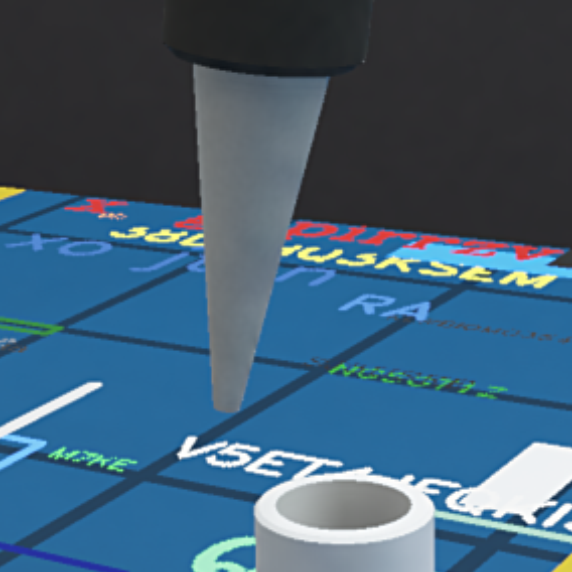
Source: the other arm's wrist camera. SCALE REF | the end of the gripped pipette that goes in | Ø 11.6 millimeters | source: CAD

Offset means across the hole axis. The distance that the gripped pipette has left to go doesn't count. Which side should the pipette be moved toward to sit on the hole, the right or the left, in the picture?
right
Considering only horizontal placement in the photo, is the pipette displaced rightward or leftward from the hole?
It's displaced leftward.
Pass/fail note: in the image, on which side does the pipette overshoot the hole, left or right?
Left
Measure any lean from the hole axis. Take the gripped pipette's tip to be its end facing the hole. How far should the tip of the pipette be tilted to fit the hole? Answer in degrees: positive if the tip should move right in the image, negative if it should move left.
+7°
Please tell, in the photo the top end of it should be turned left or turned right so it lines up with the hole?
left
